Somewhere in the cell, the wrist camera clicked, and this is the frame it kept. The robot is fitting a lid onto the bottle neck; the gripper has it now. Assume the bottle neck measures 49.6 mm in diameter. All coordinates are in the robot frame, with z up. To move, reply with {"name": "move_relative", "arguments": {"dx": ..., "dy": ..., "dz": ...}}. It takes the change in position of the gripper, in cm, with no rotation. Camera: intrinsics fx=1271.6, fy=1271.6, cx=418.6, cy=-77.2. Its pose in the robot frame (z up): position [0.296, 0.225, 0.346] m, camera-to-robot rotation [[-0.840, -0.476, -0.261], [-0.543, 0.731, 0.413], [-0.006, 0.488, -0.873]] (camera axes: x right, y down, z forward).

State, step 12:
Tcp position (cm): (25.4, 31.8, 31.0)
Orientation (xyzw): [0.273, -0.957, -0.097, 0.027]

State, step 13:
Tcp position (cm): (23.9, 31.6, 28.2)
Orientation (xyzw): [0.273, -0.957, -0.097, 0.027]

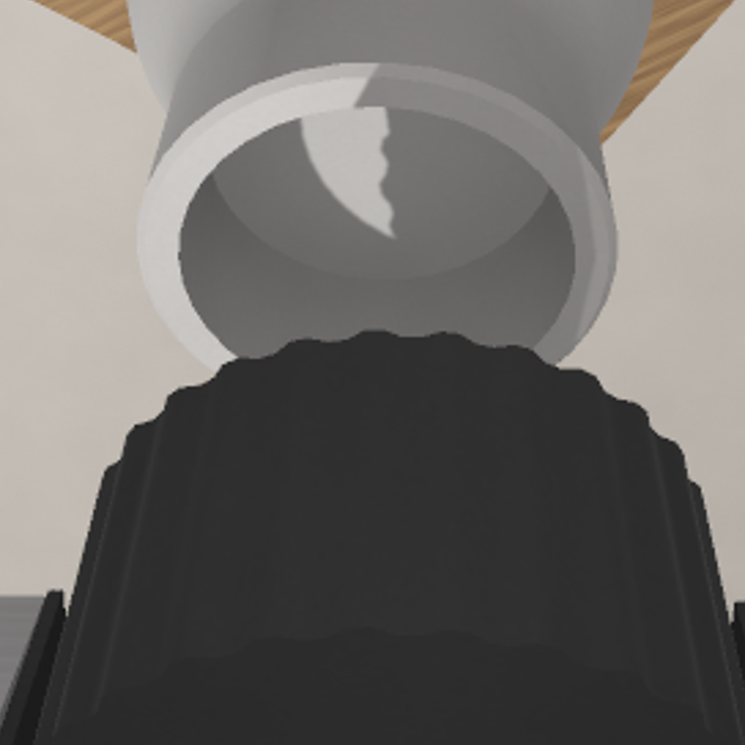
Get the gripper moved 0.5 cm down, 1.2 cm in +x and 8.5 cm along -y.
{"name": "move_relative", "arguments": {"dx": 1.2, "dy": -8.5, "dz": -0.5}}

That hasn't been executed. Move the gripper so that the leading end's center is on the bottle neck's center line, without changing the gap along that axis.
{"name": "move_relative", "arguments": {"dx": 1.0, "dy": -1.0, "dz": 0.0}}
